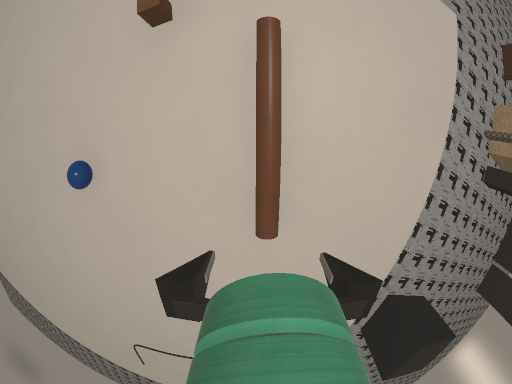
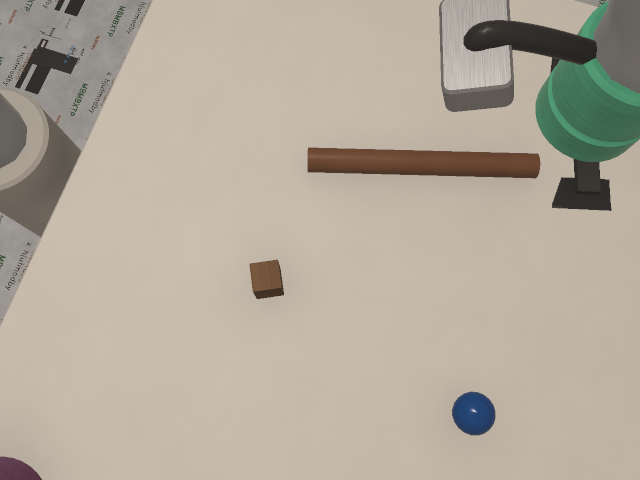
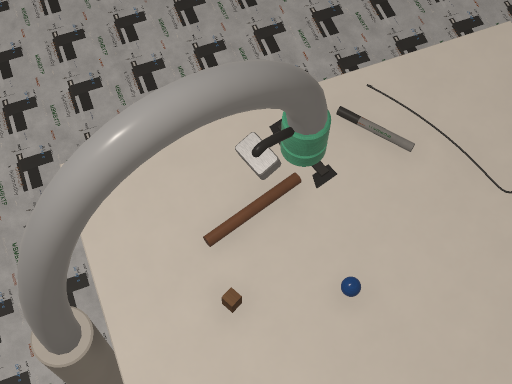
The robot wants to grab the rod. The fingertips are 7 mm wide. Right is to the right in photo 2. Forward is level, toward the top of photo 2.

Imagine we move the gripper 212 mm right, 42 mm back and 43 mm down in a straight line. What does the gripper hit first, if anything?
The marker
